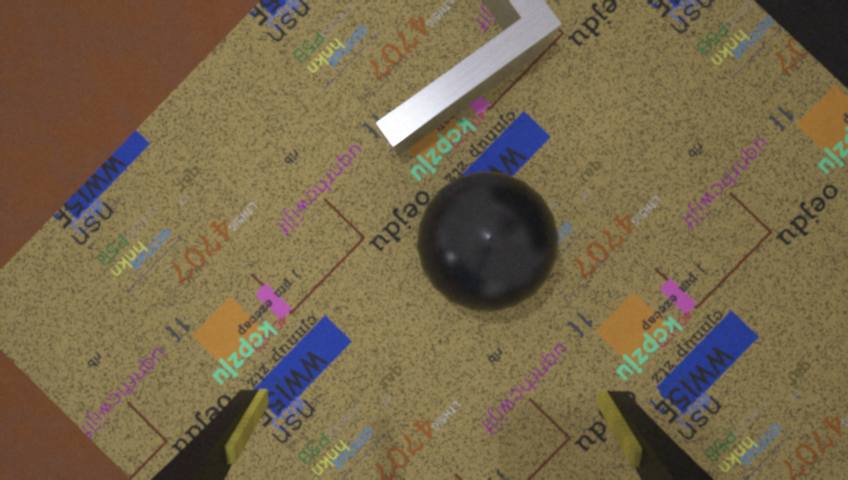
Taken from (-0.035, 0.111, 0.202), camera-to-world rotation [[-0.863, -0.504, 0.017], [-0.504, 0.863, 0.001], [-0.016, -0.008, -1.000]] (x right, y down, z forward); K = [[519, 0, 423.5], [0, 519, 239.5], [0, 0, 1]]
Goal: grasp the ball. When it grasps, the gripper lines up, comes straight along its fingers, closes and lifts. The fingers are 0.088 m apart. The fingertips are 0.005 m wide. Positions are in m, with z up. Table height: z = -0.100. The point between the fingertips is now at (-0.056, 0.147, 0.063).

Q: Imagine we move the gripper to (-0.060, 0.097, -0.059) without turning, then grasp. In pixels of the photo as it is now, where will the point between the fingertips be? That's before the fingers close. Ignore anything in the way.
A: (488, 244)

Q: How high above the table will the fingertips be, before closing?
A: 0.041 m

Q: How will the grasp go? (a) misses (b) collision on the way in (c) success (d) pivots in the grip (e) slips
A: c
